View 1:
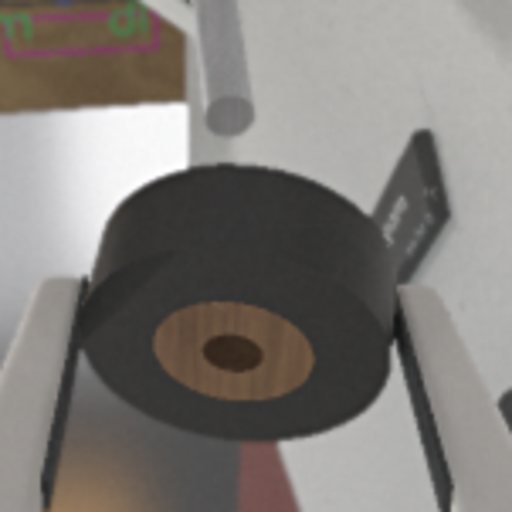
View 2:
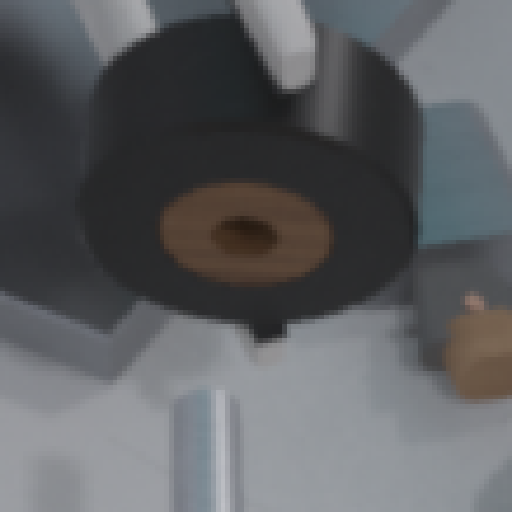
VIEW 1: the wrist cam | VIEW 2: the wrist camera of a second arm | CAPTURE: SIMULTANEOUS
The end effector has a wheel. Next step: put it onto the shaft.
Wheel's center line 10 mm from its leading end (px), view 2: (252, 156)
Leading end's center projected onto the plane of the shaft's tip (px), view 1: (230, 143)
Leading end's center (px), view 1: (246, 266)

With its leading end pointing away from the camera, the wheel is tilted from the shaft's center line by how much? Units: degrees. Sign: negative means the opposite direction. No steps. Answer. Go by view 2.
12

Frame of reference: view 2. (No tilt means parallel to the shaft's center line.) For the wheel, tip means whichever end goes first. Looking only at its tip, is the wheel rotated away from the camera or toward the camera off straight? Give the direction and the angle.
Away from the camera, 12°
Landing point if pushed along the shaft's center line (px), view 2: (252, 413)
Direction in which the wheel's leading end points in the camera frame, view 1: [0.15, -0.75, 0.64]
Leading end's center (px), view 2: (245, 237)
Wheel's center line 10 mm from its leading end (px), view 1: (236, 331)

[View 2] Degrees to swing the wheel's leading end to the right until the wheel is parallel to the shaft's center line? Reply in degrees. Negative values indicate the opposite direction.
6

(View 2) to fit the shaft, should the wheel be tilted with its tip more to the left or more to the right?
right
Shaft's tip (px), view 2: (205, 411)
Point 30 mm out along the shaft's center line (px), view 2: (201, 192)
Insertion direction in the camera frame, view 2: [0.00, 0.84, -0.54]
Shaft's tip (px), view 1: (229, 116)
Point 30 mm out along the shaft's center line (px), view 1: (251, 276)

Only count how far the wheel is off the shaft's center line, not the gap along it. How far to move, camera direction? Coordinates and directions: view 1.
4 mm toward the camera.

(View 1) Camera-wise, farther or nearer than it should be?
Farther

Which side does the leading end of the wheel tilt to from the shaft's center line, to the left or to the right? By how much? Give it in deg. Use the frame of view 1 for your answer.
12 deg right
